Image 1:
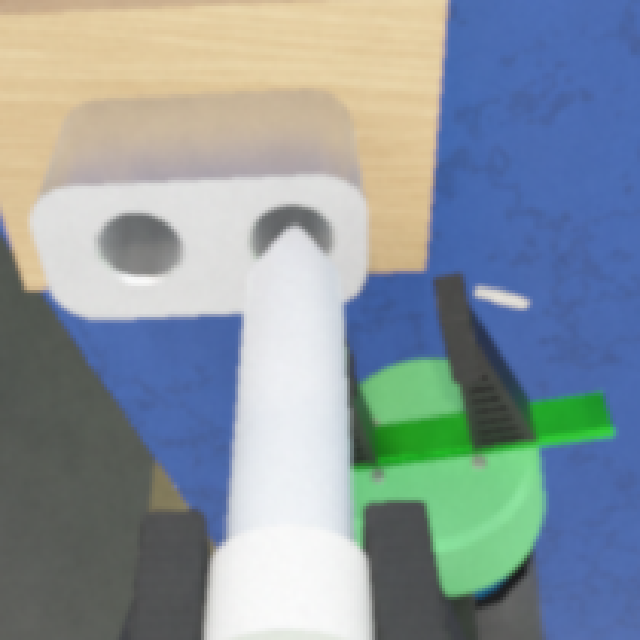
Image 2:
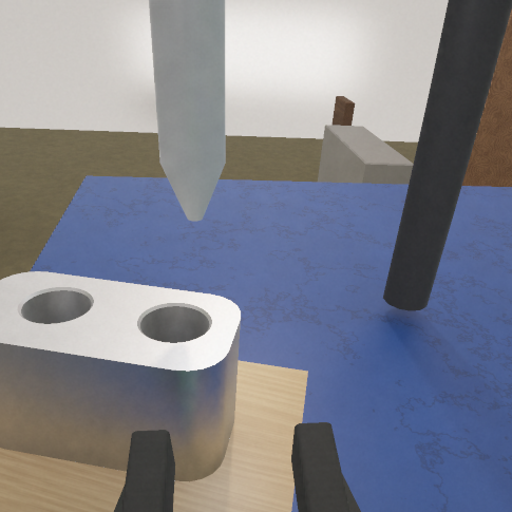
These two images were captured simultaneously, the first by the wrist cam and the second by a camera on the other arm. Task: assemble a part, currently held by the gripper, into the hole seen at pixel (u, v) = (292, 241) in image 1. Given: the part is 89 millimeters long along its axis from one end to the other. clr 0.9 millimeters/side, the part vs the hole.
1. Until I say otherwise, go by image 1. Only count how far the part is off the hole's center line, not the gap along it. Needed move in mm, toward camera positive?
-18.9 mm
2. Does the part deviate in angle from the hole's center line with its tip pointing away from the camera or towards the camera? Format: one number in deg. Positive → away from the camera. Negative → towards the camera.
0
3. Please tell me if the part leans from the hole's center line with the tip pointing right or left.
right
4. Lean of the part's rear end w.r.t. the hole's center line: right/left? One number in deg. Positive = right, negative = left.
-2
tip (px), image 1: [295, 236]
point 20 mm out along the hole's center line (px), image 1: [294, 297]
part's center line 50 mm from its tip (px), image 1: [292, 426]
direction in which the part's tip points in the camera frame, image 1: [0.00, -0.67, 0.74]
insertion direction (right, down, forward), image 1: [-0.04, -0.68, 0.73]
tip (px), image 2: [195, 218]
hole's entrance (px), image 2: [175, 321]
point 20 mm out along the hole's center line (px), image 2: [173, 256]
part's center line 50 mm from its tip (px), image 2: [187, 12]
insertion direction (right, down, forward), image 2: [-0.05, 0.84, 0.55]
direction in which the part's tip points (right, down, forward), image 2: [-0.02, 0.85, 0.53]
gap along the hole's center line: 23.7 mm
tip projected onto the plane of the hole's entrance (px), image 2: [195, 290]
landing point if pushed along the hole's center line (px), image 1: [291, 172]
